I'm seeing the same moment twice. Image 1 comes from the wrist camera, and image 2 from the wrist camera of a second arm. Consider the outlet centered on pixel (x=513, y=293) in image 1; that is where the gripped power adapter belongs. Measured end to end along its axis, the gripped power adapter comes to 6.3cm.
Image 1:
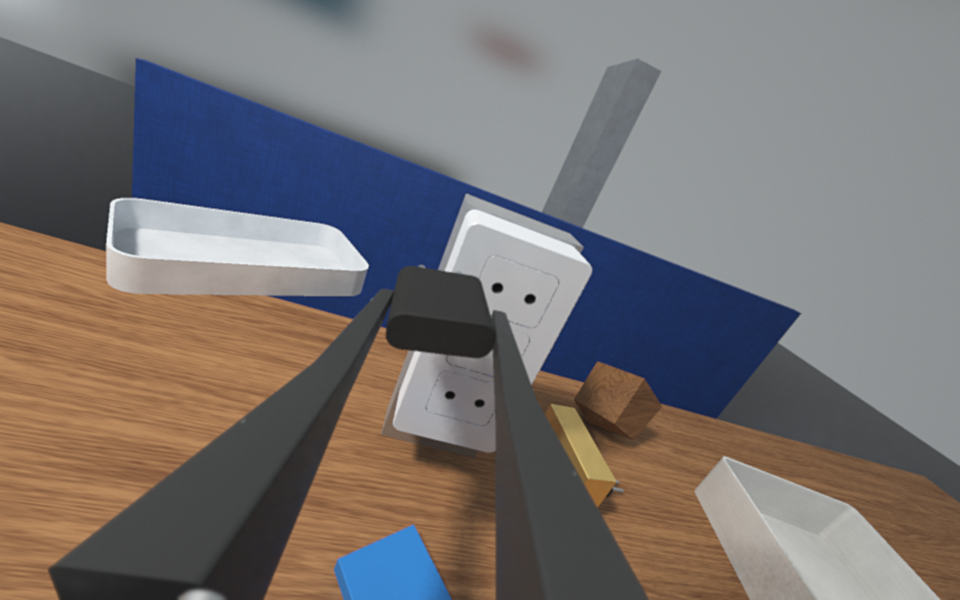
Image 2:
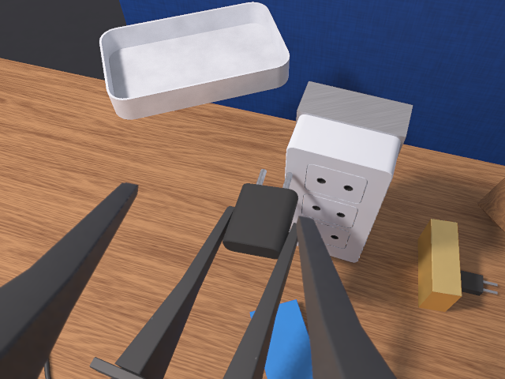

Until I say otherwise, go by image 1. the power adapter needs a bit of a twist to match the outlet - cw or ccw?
cw
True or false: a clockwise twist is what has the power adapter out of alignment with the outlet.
False
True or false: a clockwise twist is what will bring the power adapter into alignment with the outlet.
True
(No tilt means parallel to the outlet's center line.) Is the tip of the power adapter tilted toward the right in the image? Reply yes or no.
no
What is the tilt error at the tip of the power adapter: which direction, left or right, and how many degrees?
Left, 3°
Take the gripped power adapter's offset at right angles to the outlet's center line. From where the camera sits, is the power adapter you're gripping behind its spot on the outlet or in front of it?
In front
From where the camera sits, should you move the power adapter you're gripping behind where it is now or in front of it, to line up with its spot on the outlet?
Behind
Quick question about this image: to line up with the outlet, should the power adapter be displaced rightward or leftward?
It should be displaced rightward.
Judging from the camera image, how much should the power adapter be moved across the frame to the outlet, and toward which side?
36.7 mm toward the right
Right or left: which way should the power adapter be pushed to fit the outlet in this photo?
It should be pushed to the right.
